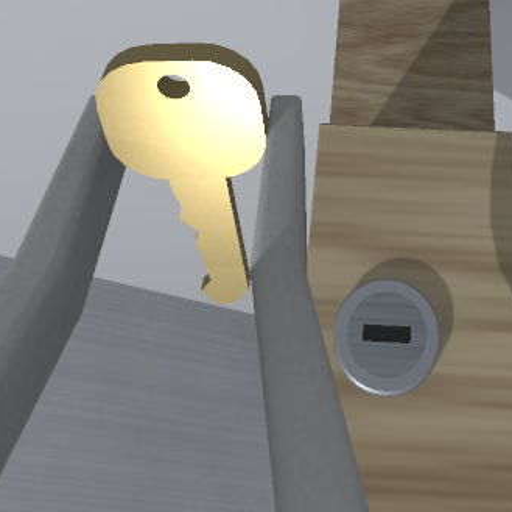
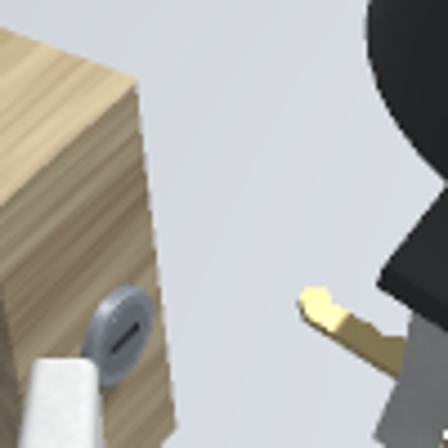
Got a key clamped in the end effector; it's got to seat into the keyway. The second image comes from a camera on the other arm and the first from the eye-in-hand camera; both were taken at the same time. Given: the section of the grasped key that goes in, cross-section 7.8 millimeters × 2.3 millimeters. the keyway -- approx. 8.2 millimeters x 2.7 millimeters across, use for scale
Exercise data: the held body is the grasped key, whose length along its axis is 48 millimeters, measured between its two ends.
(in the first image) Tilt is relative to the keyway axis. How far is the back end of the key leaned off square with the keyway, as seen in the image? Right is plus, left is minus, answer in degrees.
-3°
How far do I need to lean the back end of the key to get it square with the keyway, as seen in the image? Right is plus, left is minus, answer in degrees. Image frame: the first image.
3°
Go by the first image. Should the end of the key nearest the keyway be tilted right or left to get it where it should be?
left
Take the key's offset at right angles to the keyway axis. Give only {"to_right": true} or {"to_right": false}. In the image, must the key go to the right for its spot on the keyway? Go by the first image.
{"to_right": true}
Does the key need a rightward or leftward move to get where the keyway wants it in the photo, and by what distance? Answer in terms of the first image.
Rightward, 24.7 mm
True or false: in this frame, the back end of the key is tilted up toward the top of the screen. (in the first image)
True
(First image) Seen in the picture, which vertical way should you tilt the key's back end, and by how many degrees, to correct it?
Down, 20°
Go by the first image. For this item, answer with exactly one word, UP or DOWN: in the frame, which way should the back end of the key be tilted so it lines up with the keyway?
DOWN
